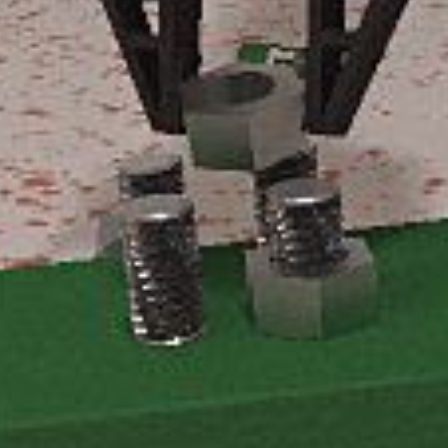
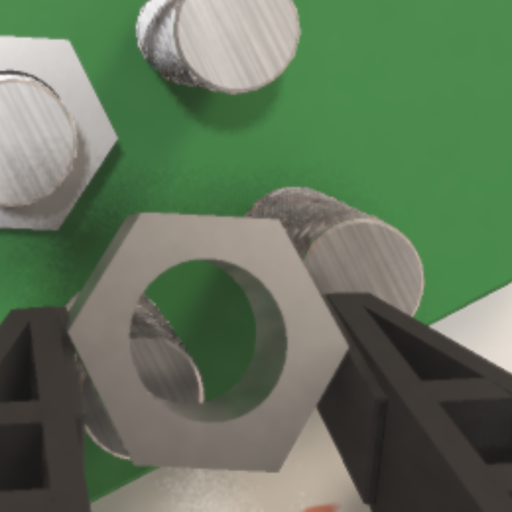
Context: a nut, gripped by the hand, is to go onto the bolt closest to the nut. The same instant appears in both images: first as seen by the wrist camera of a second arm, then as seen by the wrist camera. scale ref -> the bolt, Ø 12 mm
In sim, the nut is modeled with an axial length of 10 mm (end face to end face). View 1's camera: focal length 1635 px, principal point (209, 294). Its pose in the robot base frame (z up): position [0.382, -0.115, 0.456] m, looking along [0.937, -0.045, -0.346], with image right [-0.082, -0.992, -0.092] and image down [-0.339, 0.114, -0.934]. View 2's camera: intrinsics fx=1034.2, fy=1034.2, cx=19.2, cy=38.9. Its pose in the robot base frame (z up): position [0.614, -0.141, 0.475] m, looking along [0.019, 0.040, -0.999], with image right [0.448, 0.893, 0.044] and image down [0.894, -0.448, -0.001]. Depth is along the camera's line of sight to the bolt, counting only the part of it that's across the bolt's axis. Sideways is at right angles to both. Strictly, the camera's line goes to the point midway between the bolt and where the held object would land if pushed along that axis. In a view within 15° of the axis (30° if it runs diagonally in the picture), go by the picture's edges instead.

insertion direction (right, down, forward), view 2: [-0.04, 0.00, 1.00]
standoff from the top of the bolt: 0.0022 m
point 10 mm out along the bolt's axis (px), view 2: (160, 440)
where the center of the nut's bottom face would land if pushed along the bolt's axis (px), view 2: (180, 323)

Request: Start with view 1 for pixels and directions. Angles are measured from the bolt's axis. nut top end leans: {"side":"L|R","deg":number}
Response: {"side":"L","deg":2.8}

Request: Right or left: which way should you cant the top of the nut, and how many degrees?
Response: Right, 2.8 degrees
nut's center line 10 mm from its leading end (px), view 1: (239, 89)
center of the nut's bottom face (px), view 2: (185, 329)

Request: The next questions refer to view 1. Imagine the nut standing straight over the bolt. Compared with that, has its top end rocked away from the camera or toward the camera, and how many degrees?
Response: Toward the camera, 11.4 degrees.
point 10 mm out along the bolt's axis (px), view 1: (278, 88)
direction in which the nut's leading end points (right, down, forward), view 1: [0.14, 0.84, 0.52]

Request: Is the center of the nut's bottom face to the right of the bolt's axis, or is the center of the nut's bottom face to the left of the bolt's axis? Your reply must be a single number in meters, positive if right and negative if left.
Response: -0.0059

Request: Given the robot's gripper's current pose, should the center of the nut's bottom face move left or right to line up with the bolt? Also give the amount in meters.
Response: 0.0059 m right
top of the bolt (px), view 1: (282, 145)
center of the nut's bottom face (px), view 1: (247, 143)
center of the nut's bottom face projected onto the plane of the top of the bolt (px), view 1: (248, 156)
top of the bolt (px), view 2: (140, 398)

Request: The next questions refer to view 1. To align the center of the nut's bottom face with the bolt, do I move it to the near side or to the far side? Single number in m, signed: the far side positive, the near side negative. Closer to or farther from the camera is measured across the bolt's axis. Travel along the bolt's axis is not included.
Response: 0.0049
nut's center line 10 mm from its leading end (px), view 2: (208, 339)

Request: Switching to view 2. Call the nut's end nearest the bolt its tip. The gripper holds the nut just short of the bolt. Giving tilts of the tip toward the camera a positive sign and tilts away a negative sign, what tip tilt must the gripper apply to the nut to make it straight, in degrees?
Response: +10.8°

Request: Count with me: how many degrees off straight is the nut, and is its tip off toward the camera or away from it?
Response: 10.8 degrees, away from the camera.
